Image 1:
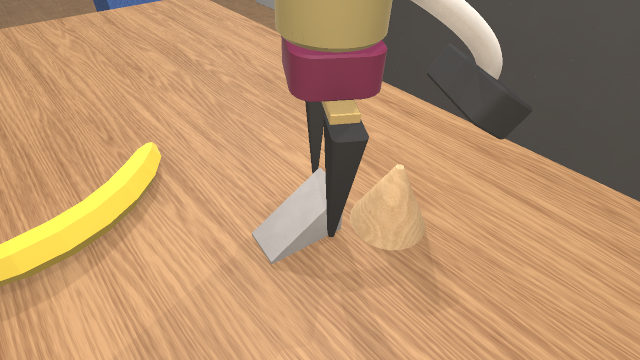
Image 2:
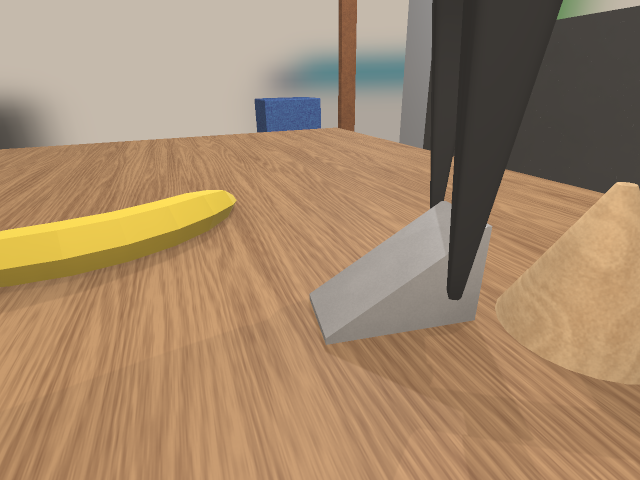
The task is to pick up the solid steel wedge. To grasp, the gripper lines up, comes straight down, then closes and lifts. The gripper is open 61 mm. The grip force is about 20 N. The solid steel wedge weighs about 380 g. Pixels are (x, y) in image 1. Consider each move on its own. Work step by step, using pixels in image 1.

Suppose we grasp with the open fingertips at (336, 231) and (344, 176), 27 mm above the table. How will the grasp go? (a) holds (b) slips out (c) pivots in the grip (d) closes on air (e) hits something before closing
Way in: clear.
The fingers overlap it by 16 mm from their tips.
They meet a corner or a slope.
That's too steep for friction to hold.
Answer: b

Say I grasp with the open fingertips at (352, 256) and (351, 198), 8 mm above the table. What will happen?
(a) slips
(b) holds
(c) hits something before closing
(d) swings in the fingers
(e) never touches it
Way in: clear.
Between the pads: nothing. They close 6 mm to the side of it.
Answer: e
